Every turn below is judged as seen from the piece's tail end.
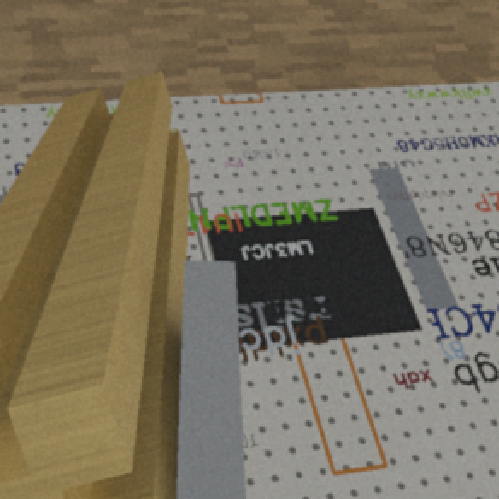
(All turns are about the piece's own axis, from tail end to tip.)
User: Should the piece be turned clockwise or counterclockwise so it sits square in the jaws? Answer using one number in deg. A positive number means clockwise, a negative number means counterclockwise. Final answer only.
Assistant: 18
